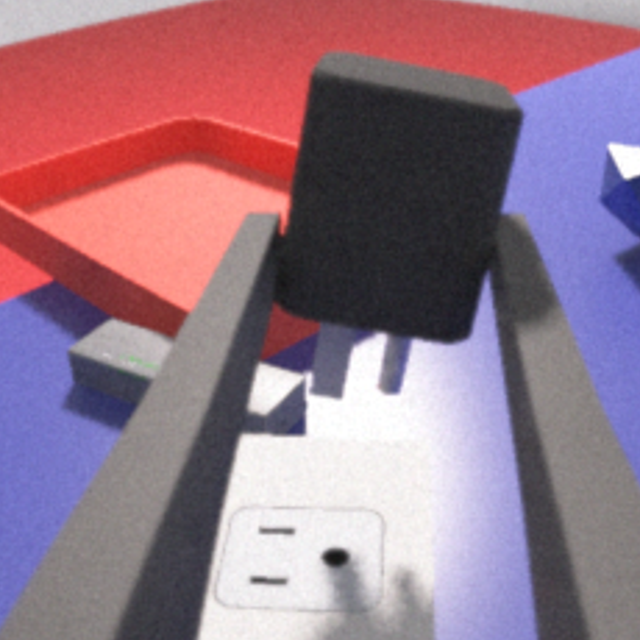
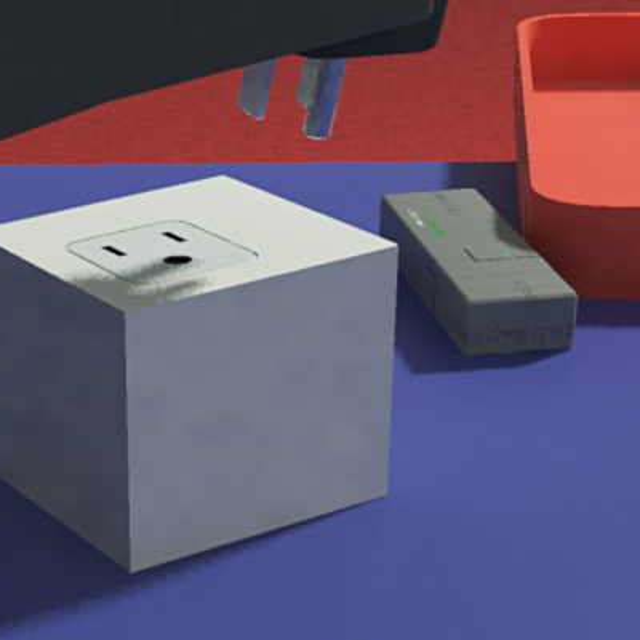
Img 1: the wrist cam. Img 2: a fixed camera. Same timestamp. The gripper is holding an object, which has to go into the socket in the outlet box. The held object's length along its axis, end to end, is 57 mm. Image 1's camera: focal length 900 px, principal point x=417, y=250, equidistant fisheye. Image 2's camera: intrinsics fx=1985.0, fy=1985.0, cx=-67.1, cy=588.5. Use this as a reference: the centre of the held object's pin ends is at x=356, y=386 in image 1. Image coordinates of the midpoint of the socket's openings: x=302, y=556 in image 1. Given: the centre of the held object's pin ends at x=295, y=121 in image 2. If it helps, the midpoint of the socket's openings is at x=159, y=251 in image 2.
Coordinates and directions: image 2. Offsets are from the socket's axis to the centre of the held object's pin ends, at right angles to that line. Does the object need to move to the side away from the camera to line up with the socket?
No

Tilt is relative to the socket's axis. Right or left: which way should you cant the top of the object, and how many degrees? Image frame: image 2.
Left, 11 degrees

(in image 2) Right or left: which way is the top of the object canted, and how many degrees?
Right, 11 degrees

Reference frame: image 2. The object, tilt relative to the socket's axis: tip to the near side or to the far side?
far side

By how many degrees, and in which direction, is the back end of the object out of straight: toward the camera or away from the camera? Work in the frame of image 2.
6°, toward the camera

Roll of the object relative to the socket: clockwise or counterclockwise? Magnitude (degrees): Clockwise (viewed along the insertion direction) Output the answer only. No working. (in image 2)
0 degrees
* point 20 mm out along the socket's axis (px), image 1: x=293, y=469
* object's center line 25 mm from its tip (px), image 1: x=381, y=259
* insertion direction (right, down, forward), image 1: [-0.01, 0.90, 0.43]
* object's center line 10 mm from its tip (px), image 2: x=308, y=66
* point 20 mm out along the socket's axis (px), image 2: x=158, y=140
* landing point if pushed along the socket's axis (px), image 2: x=293, y=238
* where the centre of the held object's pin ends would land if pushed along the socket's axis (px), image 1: x=359, y=476

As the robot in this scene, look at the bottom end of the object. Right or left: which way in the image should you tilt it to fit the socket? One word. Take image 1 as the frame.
right

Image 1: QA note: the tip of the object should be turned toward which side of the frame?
Right
